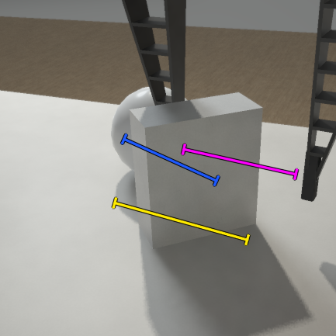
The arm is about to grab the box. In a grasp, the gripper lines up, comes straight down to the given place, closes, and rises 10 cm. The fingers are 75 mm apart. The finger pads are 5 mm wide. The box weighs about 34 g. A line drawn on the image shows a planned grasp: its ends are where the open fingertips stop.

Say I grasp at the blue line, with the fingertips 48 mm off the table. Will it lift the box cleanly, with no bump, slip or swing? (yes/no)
yes
